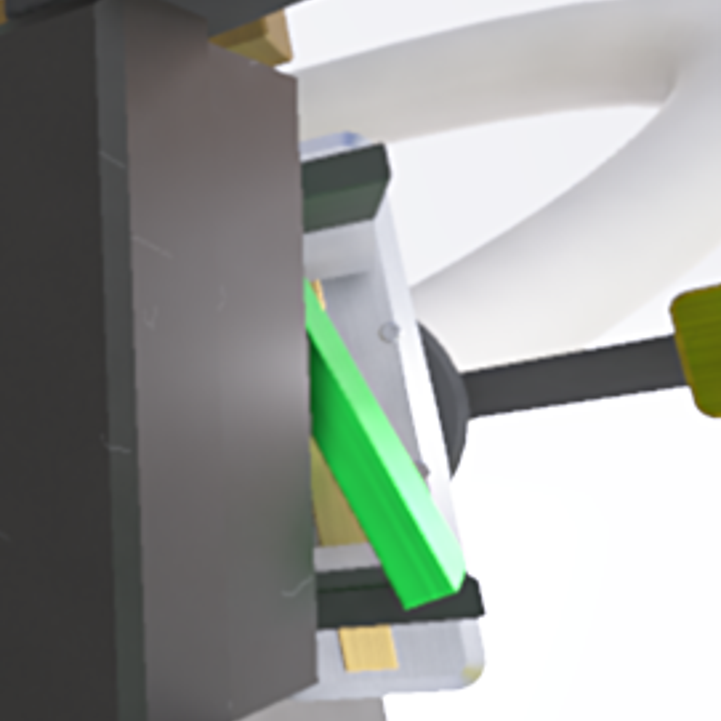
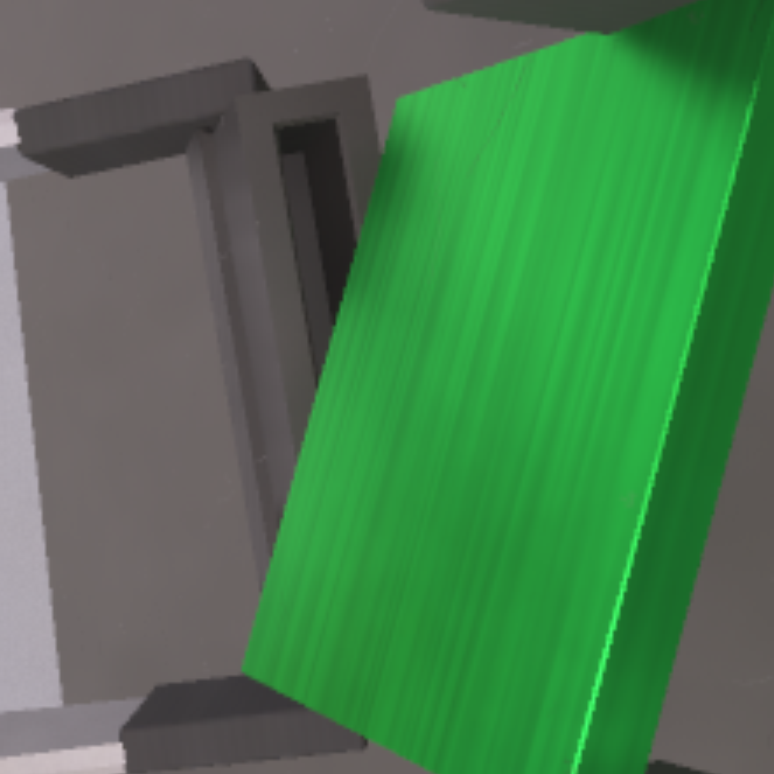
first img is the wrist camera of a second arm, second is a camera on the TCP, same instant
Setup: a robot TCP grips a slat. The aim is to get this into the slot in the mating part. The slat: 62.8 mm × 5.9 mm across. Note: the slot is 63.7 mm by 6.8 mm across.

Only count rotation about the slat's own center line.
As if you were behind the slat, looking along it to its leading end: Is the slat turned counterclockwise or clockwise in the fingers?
clockwise
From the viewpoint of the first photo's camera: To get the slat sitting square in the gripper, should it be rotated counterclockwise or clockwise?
clockwise
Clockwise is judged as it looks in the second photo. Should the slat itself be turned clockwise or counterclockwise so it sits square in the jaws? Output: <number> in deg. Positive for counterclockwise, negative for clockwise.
16
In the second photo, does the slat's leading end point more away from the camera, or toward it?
away
